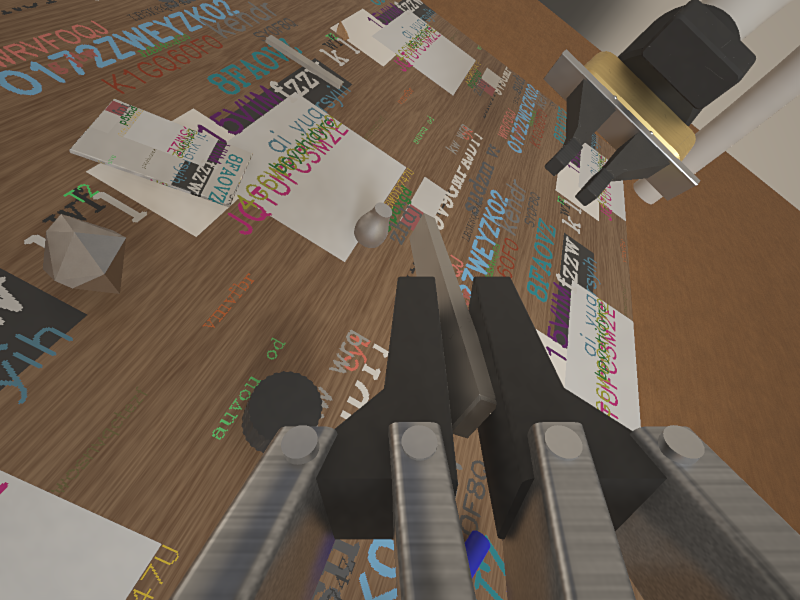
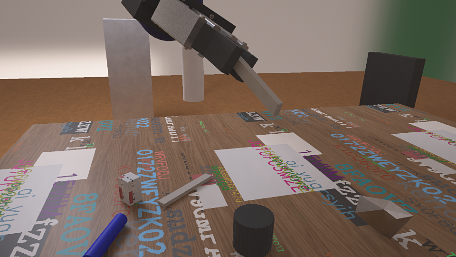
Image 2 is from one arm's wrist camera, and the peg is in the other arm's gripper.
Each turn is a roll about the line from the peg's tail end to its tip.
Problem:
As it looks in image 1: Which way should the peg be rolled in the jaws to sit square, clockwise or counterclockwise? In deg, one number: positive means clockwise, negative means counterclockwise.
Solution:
-28

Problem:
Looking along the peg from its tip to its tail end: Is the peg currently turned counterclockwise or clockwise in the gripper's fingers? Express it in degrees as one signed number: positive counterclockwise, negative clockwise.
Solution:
28

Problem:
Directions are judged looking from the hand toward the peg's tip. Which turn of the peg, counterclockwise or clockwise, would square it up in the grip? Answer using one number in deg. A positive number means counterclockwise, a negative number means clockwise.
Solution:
28
